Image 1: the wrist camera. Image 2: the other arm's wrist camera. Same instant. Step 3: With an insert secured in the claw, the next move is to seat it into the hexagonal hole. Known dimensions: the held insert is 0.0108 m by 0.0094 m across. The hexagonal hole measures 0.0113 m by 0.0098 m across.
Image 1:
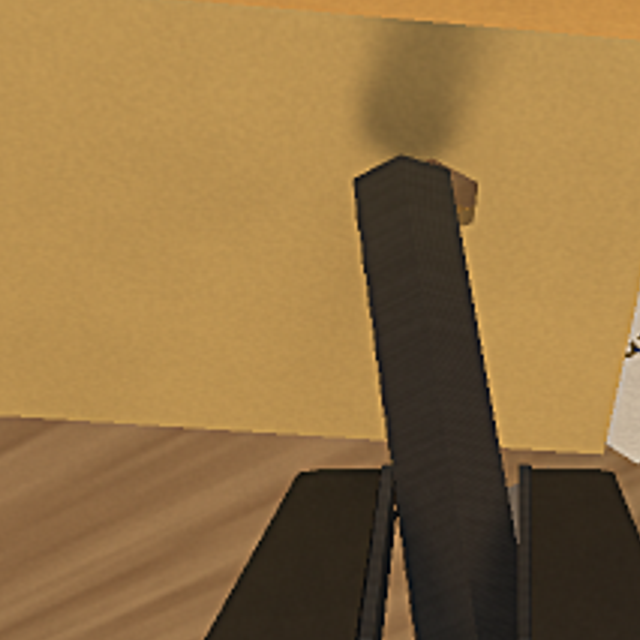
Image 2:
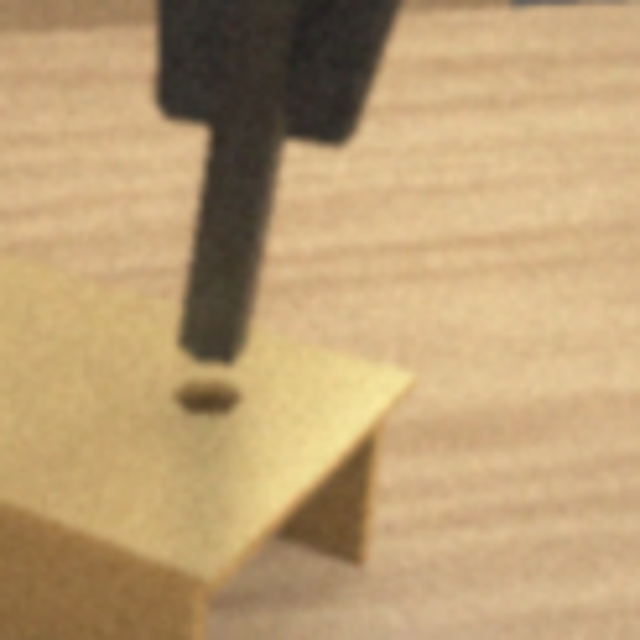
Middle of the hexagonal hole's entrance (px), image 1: (427, 199)
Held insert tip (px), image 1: (402, 192)
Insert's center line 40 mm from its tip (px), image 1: (456, 534)
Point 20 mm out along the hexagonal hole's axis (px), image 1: (421, 344)
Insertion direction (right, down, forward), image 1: [-0.02, -0.72, 0.69]
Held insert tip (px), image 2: (212, 346)
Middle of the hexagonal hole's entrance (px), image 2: (208, 396)
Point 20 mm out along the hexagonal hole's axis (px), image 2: (212, 273)
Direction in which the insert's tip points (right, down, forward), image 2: [-0.08, 0.70, 0.71]
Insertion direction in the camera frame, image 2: [0.02, 0.79, 0.61]
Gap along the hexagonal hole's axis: 5.1 mm
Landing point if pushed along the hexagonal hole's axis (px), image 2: (211, 376)
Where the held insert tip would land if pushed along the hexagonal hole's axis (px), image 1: (404, 157)

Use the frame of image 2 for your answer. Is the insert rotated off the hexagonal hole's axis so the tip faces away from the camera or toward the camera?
Away

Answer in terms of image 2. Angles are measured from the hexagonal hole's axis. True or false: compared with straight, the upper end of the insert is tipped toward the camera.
True

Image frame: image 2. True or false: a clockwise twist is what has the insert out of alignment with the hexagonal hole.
False

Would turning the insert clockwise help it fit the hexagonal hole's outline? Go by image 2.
Yes.

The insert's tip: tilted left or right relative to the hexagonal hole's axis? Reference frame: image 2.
Left

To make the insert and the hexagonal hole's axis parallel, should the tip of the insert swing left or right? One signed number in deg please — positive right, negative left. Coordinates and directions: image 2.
6

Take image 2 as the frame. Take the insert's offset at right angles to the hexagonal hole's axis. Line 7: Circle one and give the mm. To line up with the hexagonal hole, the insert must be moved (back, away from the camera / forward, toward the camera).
Forward, toward the camera, 6.1 mm
